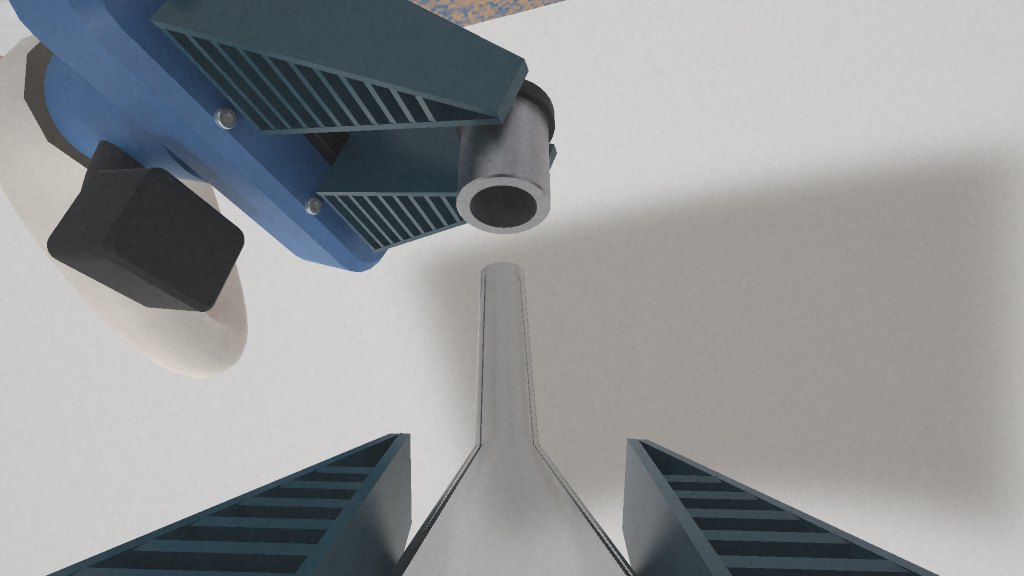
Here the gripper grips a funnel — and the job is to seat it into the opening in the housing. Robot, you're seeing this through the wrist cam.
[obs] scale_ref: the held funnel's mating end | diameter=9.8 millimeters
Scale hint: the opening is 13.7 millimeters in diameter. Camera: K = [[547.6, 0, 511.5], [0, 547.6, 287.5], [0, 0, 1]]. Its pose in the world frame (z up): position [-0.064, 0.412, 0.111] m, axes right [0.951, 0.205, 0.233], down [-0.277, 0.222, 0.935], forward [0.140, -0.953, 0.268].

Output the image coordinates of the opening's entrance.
(503, 207)

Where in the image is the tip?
(502, 273)

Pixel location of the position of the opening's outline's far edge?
(503, 227)

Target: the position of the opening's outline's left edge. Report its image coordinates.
(469, 206)

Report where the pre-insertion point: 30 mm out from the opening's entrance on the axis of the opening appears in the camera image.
(500, 343)

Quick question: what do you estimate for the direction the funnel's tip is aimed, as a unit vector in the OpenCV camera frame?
[-0.03, -0.87, 0.49]

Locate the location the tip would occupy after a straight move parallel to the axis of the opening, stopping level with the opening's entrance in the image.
(504, 190)

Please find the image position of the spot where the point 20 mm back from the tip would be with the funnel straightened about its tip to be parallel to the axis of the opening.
(500, 380)

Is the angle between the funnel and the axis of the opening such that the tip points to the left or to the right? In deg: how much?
2 degrees left

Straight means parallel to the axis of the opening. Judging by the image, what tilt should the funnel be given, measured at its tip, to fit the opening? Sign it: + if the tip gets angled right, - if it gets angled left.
2°

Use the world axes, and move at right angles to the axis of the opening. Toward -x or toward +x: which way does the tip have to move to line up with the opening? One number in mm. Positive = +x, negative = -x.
-0.3

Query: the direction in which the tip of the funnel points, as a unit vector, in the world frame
[0.28, -0.67, -0.69]

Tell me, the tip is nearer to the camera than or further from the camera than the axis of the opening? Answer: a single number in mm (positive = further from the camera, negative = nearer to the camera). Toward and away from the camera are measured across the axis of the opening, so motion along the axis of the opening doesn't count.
-5.2

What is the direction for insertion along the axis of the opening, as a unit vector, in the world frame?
[0.32, -0.67, -0.67]

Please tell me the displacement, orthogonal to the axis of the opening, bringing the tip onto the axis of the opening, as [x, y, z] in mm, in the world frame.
[-0.3, -3.8, 3.6]

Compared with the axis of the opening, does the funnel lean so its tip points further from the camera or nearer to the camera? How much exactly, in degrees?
0 degrees

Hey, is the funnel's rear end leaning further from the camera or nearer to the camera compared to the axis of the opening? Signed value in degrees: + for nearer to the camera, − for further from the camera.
0
